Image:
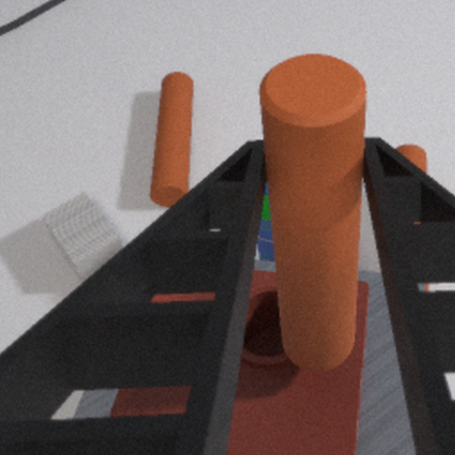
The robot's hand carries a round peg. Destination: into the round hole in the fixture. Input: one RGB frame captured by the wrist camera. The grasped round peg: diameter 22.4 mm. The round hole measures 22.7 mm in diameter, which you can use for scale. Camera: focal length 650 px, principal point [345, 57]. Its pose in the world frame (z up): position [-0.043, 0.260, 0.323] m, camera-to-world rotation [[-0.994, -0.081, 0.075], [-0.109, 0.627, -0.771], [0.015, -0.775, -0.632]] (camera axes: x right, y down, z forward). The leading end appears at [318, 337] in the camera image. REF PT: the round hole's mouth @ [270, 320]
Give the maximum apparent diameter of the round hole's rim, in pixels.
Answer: 71

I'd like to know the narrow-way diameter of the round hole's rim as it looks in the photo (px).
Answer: 64

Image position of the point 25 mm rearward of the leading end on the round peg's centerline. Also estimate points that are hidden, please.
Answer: [317, 293]

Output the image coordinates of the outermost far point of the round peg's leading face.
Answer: [315, 308]

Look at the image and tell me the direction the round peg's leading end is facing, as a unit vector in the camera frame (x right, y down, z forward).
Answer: [-0.02, 0.77, 0.63]

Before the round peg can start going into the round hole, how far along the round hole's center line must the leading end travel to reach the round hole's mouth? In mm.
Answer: 7 mm

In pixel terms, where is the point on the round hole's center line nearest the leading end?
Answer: [269, 308]

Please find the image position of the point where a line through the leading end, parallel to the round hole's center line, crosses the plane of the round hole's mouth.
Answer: [318, 348]

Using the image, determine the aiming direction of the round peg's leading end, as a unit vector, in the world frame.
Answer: [0.00, 0.00, -1.00]

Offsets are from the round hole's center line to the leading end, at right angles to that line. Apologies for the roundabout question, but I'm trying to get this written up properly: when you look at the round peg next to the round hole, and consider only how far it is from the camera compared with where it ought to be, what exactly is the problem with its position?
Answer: It's too close to the camera

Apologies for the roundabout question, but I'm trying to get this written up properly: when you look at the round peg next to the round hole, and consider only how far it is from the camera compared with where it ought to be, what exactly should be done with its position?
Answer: Move it farther from the camera

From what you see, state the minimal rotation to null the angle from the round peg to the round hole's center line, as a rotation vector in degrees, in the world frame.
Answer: [0, 0, 0]

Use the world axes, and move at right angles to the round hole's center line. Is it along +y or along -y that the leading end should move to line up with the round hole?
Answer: -y

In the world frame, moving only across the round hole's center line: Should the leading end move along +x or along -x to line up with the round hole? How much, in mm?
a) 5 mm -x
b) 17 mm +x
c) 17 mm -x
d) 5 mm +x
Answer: b

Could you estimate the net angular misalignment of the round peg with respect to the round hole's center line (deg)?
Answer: 0
